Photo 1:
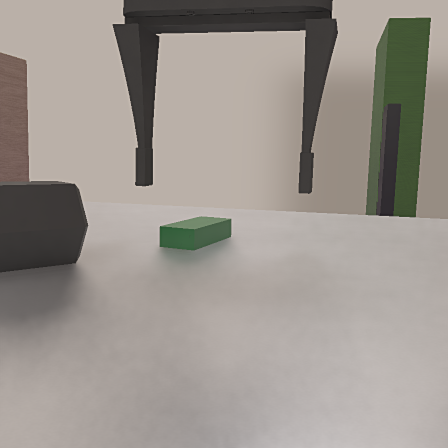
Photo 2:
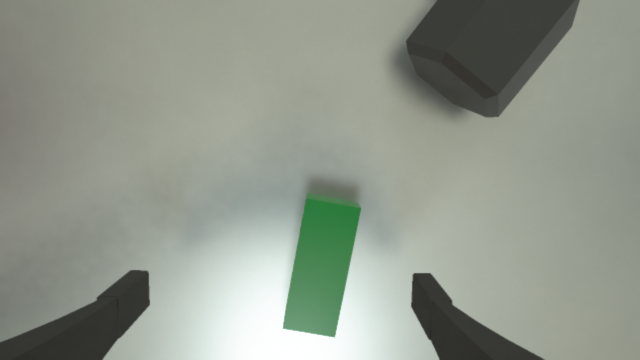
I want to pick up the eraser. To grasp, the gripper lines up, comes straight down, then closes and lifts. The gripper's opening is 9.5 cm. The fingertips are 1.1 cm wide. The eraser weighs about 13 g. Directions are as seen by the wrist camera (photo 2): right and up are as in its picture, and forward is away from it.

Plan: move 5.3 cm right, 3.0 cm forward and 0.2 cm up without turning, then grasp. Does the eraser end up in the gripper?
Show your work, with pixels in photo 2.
Open fingertips: [300, 266] and [517, 269]
Their height above the table: 0.5 cm
Way in: a finger hits the eraser at [298, 258].
Answer: No
